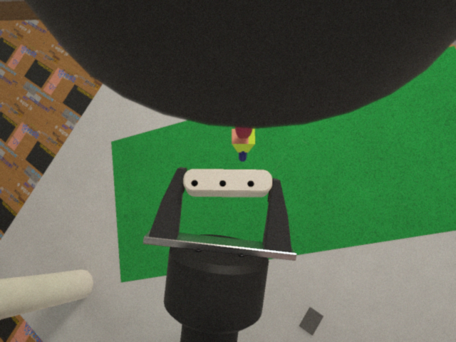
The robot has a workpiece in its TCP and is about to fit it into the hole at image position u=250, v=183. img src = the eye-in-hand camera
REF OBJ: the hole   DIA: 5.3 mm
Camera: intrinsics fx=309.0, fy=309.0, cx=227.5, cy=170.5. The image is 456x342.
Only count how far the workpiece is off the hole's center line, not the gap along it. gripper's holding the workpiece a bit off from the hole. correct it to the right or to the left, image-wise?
to the right

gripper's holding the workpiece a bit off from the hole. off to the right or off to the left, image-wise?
to the left

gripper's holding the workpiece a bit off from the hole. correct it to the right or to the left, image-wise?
to the right

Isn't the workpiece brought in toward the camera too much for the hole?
Yes

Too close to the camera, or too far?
Too close.

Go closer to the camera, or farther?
Farther.

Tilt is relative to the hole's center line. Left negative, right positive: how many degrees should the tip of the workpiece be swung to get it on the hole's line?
-2.9°

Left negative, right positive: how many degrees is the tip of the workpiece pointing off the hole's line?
2.9°

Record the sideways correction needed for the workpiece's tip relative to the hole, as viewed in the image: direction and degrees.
Left, 2.9°
